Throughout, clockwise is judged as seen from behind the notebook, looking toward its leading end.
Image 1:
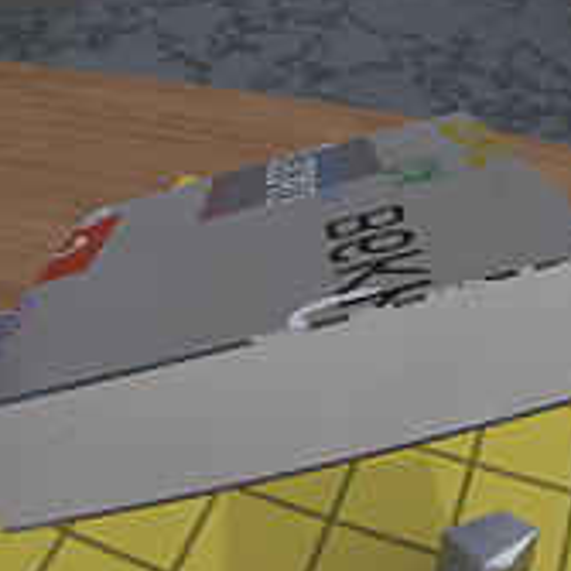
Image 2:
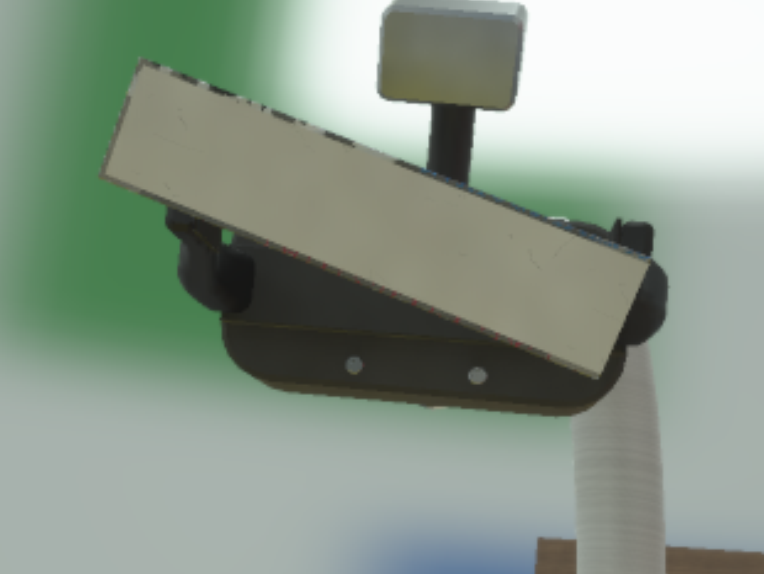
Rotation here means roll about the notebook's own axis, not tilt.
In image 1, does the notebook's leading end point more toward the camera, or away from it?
Away
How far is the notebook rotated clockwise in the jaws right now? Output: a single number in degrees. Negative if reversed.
-17
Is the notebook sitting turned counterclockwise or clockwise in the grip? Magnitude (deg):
Counterclockwise, 17 degrees
